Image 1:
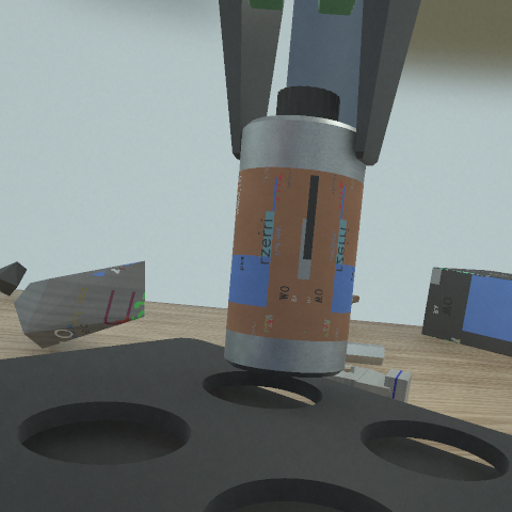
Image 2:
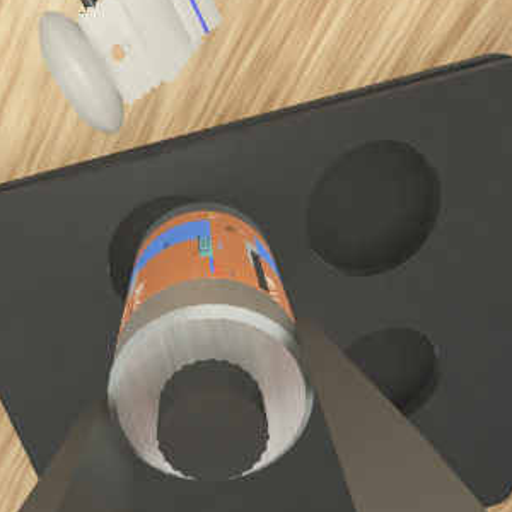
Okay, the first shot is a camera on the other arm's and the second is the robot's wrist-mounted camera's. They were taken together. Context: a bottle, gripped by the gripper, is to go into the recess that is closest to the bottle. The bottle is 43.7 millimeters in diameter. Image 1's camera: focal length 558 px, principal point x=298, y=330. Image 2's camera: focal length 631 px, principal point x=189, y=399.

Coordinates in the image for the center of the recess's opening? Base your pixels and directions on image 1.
x=262, y=388
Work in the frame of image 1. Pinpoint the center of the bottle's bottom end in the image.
x=284, y=366
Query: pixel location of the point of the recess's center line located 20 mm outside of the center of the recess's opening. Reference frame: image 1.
x=268, y=336
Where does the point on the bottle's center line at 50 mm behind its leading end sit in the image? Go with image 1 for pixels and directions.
x=297, y=227
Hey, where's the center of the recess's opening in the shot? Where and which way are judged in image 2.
x=175, y=263
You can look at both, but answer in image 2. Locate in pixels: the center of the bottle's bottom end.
x=203, y=269
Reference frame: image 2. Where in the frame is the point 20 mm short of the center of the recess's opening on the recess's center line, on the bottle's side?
x=179, y=287
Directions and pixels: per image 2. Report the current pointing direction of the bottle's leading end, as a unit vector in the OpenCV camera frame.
[0.00, -0.52, 0.85]
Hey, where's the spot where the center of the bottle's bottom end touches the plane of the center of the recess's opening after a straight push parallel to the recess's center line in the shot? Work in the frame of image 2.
x=200, y=257
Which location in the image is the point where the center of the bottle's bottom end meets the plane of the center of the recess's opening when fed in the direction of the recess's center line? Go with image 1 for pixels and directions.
x=280, y=394
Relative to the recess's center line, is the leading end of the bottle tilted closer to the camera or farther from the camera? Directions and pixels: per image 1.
closer
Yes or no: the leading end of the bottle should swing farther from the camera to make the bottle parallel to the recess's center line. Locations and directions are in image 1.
yes
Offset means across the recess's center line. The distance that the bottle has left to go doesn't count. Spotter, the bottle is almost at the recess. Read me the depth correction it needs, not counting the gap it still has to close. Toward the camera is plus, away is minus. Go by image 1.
-5.2 mm
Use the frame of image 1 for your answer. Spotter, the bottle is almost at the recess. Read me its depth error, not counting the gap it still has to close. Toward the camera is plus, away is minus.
+5.2 mm
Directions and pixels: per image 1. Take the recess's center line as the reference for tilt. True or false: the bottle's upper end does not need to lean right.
false
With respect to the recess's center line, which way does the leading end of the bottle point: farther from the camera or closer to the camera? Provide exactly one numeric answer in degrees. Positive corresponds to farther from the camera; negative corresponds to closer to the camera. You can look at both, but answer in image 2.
3
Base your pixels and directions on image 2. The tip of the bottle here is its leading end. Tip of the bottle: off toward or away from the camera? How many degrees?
Away, 3°
